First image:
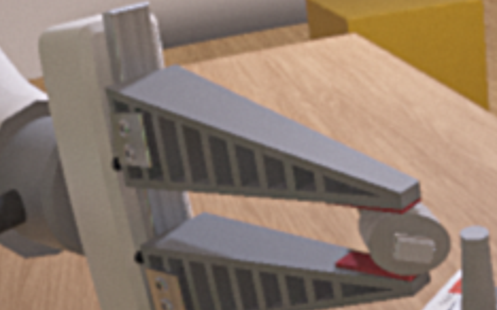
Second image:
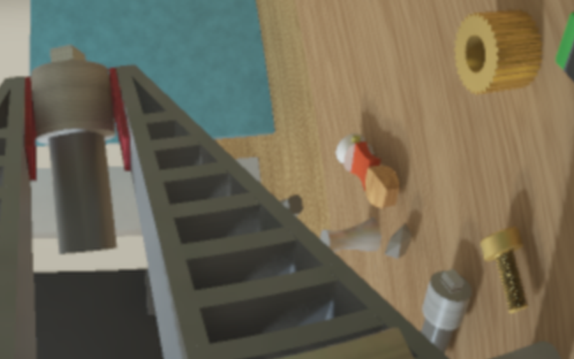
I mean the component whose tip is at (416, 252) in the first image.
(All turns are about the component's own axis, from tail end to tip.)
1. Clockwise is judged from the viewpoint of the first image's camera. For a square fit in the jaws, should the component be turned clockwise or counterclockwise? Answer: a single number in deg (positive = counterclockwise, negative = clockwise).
+18.9
